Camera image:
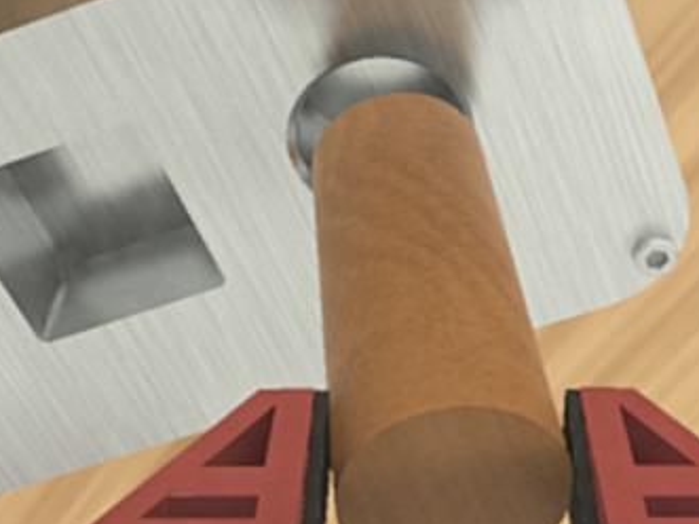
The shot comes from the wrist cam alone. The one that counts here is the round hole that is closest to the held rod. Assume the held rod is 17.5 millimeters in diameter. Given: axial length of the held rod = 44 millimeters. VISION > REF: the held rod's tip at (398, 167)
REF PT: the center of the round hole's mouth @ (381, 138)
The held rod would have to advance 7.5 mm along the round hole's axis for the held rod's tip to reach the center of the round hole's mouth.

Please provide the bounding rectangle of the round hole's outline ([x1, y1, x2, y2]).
[295, 62, 467, 209]
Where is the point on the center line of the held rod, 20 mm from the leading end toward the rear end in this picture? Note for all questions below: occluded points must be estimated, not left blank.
(419, 290)
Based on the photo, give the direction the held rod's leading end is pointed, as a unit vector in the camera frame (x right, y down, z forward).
[-0.11, -0.49, 0.87]
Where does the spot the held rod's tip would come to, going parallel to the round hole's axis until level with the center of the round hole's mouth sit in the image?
(396, 129)
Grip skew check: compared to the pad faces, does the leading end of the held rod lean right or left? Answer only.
left
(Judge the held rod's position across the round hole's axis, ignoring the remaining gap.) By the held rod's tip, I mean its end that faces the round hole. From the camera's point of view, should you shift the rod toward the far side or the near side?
The far side
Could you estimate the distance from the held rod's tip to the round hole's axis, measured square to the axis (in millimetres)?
1.9
